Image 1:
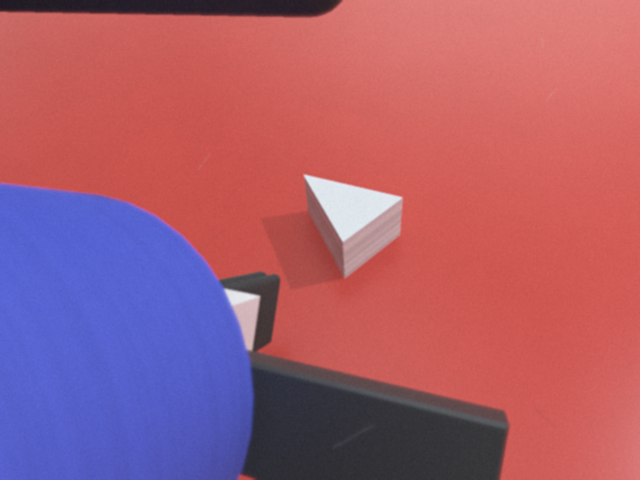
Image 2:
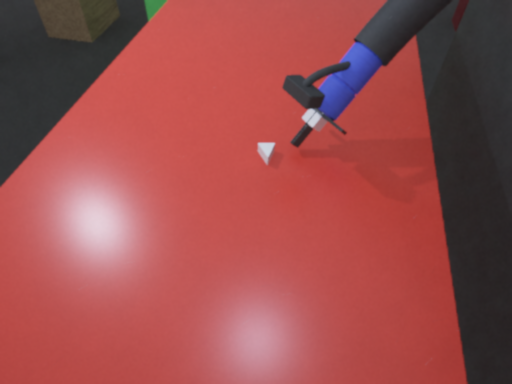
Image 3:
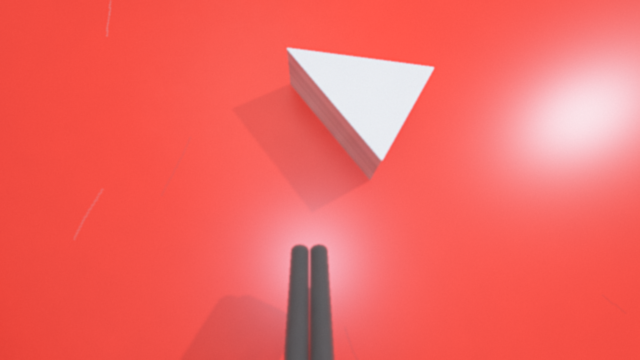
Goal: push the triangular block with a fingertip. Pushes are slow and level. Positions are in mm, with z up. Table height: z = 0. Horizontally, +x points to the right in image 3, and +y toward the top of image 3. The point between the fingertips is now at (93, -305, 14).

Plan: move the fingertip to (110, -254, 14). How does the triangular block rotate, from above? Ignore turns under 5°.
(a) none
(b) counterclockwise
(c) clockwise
b
